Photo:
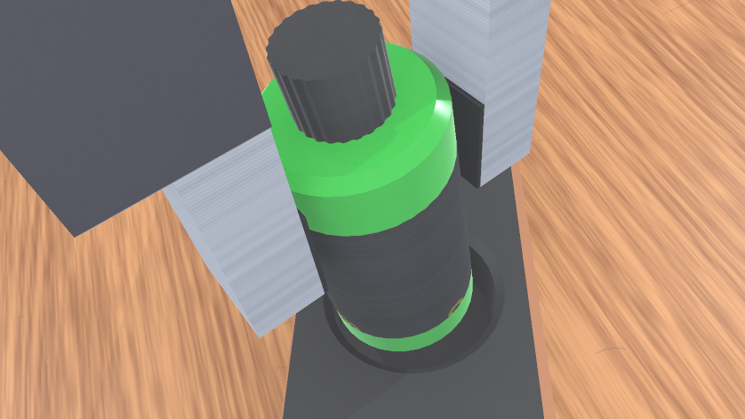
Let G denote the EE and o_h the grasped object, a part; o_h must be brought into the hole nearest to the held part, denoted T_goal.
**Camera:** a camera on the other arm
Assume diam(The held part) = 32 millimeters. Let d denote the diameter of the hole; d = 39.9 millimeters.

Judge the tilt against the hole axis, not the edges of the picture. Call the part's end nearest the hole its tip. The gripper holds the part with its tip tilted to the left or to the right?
The tip is tilted to the right.
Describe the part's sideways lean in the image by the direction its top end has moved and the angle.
Left, 5°
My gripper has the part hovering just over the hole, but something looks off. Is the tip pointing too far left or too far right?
Too far right.
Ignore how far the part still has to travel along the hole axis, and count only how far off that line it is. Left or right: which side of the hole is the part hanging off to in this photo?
left
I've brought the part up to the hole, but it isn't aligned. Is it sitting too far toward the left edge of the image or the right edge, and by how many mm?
The left edge, 2 mm
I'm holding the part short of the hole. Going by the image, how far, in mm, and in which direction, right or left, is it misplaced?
2 mm, left
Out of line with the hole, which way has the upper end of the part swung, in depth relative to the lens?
Toward the lens
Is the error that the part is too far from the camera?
No
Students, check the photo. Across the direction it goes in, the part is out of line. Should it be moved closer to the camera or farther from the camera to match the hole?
Farther
